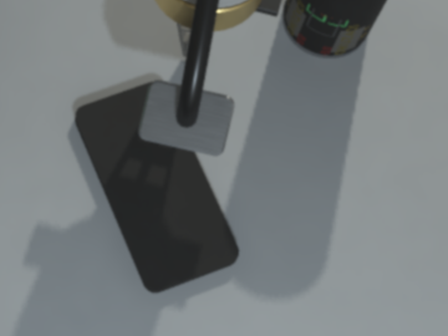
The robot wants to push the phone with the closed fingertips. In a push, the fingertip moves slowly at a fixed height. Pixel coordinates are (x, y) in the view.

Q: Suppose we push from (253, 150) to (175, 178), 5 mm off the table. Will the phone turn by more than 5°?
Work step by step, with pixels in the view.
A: In the view, it goes mostly left.
The center of mass is at (154, 184).
The push's line passes through the center of mass.
Pushing left, through the center of mass, slides it with almost no turn.
Answer: No
